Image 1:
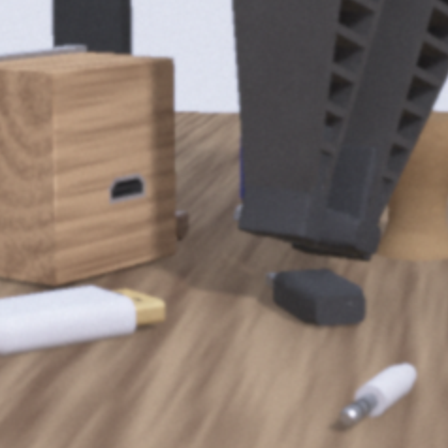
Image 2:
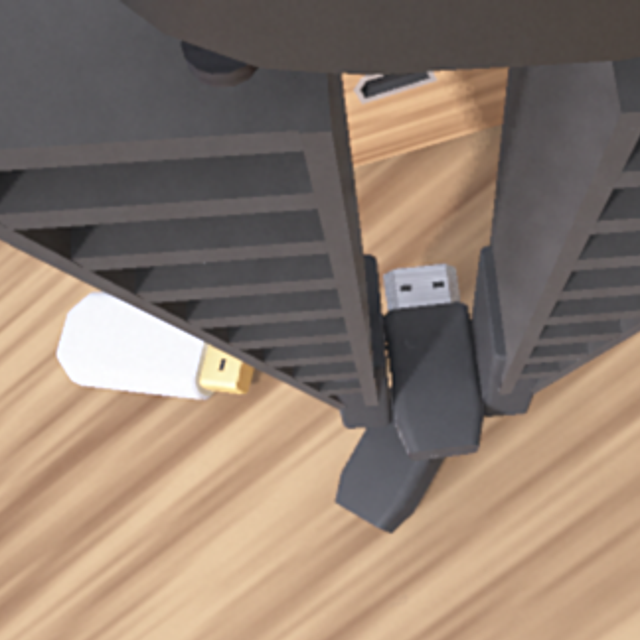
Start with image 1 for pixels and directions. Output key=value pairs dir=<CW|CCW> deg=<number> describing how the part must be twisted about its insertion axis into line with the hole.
dir=CCW deg=20
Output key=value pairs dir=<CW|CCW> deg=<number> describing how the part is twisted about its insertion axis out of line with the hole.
dir=CW deg=20
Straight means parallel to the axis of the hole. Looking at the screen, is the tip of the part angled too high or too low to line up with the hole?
Too high
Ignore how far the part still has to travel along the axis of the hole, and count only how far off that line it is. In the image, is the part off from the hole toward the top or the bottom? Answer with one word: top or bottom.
bottom
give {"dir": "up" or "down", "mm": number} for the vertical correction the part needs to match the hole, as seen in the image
{"dir": "up", "mm": 3.8}
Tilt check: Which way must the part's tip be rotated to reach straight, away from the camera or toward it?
The tip must be rotated 2° away from the camera.
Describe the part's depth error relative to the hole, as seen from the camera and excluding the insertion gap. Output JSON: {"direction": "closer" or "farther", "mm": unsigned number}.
{"direction": "farther", "mm": 1.0}
